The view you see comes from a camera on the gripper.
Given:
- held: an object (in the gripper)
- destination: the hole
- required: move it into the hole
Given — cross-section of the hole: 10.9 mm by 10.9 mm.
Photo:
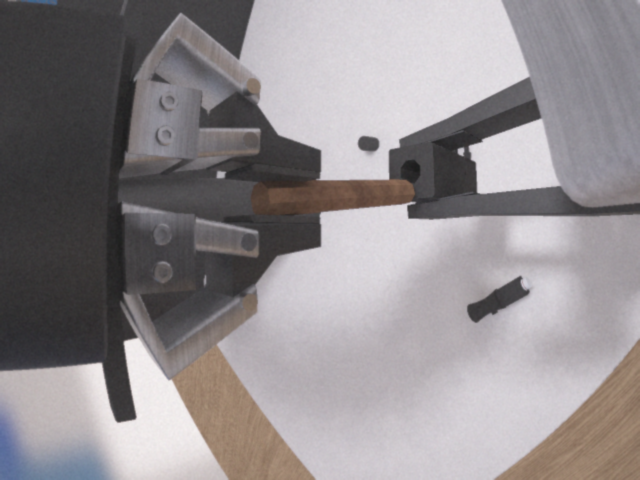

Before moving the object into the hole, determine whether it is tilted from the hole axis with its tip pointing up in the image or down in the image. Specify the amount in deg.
6 degrees up

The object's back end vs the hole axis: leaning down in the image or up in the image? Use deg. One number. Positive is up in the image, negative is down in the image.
-6

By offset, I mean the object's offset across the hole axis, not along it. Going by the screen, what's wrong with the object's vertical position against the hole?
It's low

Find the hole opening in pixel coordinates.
(410, 171)

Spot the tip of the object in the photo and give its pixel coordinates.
(404, 192)

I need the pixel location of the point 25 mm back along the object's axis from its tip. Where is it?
(368, 193)

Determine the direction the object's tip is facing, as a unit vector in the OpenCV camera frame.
[0.74, -0.11, 0.67]

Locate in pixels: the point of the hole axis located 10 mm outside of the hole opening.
(397, 168)

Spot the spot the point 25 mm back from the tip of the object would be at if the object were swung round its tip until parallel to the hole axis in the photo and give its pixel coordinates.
(368, 186)

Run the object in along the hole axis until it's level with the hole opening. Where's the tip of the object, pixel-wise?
(407, 192)
